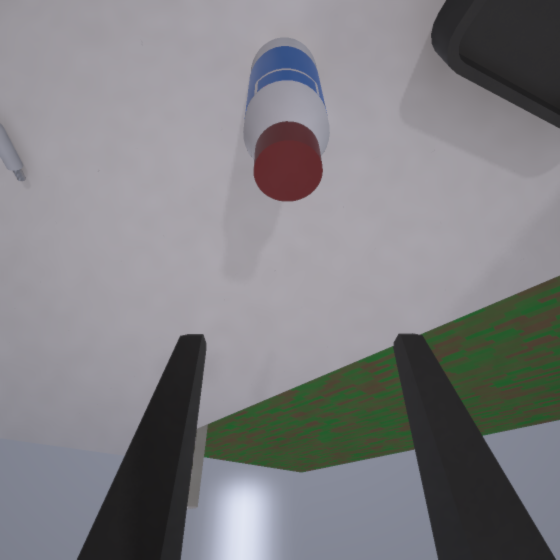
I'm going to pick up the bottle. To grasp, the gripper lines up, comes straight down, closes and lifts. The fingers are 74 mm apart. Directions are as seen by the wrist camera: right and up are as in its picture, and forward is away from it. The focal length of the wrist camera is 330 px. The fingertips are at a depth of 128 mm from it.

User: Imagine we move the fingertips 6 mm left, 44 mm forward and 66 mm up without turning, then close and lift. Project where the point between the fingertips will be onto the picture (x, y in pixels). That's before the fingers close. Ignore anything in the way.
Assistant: (284, 196)

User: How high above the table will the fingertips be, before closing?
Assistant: 76 mm

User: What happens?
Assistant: The fingers miss it, and close on air.
